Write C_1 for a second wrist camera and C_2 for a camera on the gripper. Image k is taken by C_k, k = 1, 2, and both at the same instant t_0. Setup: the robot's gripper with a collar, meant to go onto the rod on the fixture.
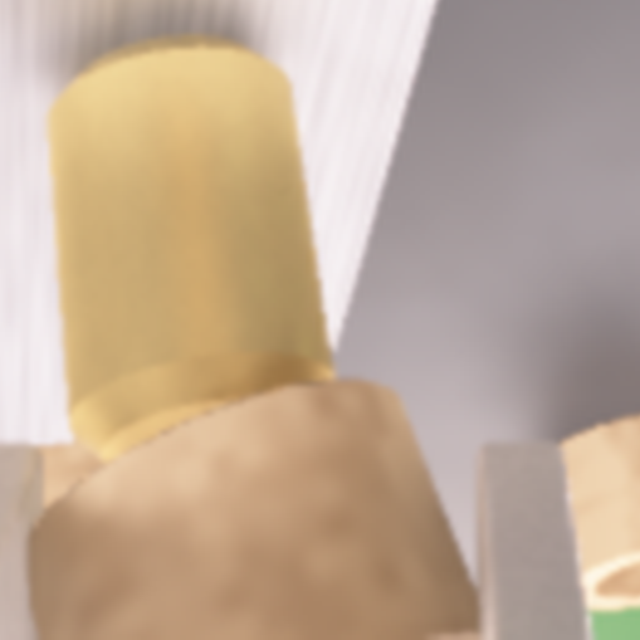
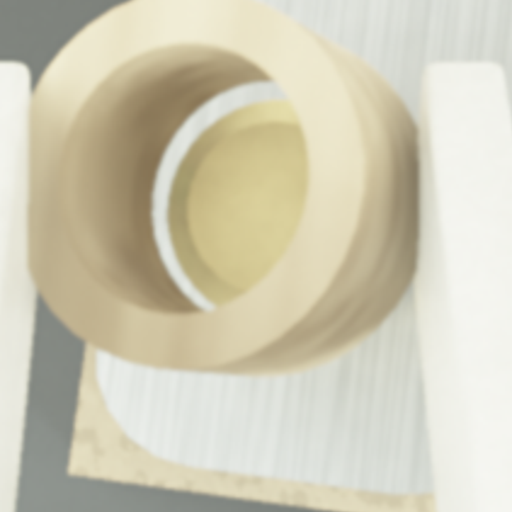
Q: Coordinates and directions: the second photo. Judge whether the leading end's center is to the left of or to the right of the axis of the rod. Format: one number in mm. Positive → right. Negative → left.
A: 0
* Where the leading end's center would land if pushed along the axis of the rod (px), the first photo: [209, 437]
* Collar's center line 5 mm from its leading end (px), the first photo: [241, 564]
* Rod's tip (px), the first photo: [206, 438]
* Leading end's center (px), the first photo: [214, 483]
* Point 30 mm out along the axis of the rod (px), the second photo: [196, 141]
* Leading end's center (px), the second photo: [266, 203]
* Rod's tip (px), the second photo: [274, 208]

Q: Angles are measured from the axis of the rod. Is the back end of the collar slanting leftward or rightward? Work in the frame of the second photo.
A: It slants leftward.

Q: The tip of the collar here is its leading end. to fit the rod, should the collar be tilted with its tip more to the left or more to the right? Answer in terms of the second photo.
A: left
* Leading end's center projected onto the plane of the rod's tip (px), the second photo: [271, 208]
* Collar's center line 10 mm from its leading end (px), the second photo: [211, 186]

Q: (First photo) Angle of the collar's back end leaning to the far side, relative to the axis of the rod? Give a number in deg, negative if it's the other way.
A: -1
